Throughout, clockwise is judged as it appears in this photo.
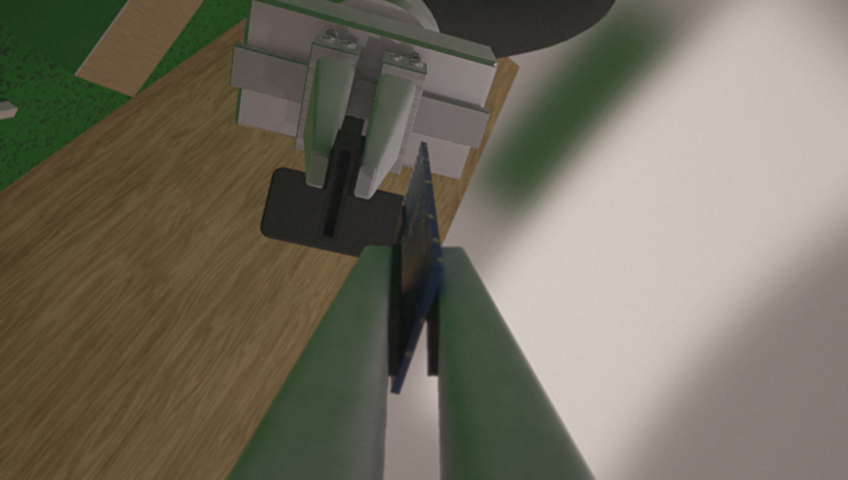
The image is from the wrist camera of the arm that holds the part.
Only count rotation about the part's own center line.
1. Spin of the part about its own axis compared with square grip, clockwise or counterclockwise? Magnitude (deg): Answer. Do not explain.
Clockwise, 16 degrees
